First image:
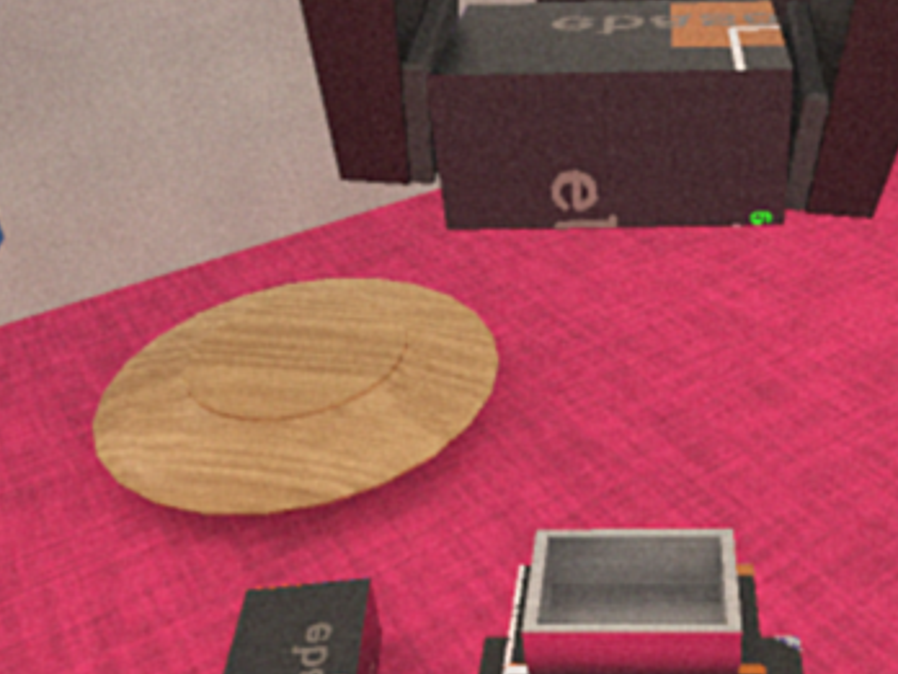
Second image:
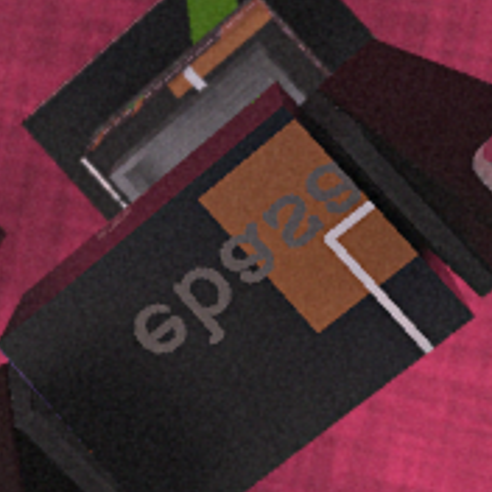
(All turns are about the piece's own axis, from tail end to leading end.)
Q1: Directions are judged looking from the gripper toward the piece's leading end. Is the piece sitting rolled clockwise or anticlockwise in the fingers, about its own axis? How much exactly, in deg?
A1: clockwise, 1 degree
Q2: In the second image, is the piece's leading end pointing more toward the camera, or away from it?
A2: away
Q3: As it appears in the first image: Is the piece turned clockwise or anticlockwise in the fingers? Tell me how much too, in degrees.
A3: clockwise, 1 degree
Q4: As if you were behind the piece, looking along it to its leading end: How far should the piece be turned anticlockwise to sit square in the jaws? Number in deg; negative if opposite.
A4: 1
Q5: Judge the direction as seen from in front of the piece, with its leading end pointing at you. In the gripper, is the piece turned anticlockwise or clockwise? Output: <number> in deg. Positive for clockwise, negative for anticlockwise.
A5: -1
